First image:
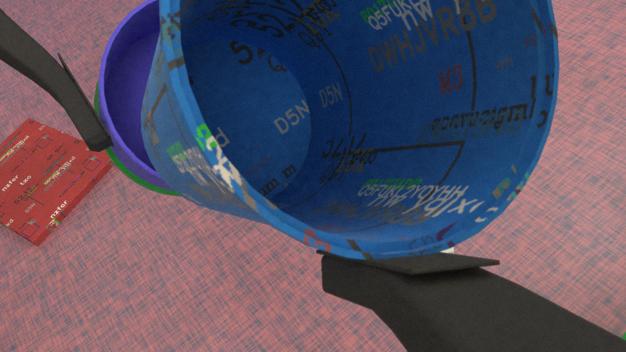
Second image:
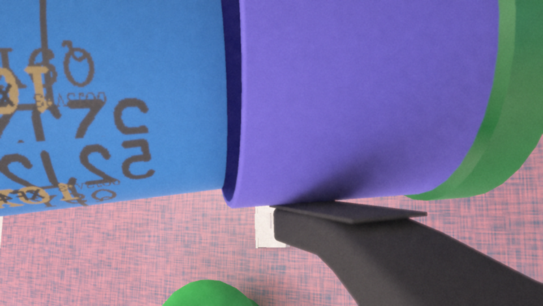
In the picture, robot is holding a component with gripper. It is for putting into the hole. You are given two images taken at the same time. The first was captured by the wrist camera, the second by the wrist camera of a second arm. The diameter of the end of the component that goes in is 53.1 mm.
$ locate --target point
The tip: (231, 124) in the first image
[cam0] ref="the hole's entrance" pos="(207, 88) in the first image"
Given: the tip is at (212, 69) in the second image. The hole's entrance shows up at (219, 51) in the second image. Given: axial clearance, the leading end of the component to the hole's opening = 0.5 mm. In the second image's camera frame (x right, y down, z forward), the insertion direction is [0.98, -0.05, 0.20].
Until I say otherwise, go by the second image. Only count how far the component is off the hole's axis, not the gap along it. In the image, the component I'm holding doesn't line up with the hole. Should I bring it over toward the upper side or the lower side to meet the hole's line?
upper
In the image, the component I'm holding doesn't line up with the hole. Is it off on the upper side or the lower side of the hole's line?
lower
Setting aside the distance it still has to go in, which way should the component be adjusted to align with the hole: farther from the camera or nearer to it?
Nearer
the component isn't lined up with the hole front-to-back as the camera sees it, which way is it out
back, away from the camera
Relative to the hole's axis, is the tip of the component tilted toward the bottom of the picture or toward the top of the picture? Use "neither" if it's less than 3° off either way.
neither
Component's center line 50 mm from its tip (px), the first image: (287, 93)
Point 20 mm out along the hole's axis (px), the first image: (222, 74)
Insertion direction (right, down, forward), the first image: [-0.37, 0.04, 0.93]
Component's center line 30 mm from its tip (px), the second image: (68, 73)
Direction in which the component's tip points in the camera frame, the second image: [0.98, -0.07, 0.20]
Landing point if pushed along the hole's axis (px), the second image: (214, 69)
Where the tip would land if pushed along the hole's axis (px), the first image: (231, 124)
